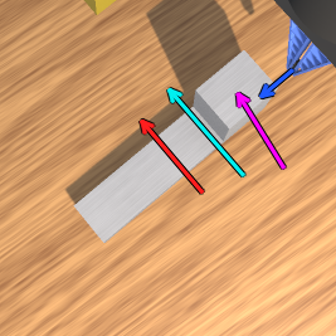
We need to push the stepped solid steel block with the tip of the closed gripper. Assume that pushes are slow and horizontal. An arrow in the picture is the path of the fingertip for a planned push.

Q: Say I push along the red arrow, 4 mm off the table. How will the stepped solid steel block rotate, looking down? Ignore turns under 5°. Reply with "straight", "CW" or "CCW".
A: CW
